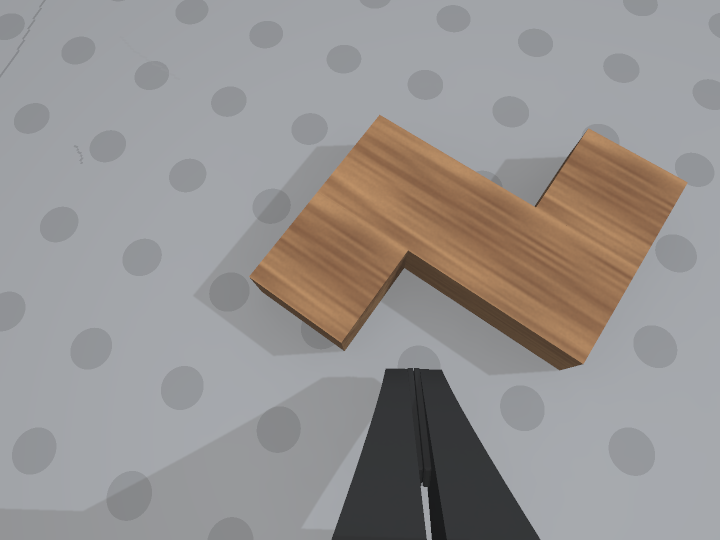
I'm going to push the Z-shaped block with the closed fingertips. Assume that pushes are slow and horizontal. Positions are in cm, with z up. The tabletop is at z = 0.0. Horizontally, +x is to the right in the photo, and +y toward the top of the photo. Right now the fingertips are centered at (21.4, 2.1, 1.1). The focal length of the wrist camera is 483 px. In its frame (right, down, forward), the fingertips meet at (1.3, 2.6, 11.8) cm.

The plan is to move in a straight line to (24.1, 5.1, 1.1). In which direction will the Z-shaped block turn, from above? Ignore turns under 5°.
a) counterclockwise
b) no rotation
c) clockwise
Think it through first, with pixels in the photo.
The push goes from (412, 375) to (509, 257).
In the photo, it goes mostly up.
The center of mass is at (467, 239). Projected to the push's height, it's at (469, 235).
The push's line passes right of the center of mass.
Pushing up, right of the center of mass, turns it counterclockwise.
Answer: a

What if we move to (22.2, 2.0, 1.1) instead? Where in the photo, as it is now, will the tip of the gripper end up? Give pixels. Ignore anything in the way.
(442, 379)
